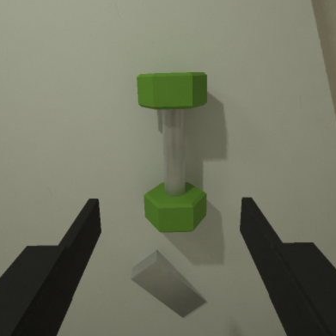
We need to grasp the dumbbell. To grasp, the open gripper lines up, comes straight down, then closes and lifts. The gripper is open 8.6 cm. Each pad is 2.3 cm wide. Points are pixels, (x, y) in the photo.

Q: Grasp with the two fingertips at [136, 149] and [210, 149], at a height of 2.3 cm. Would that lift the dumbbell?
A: Yes
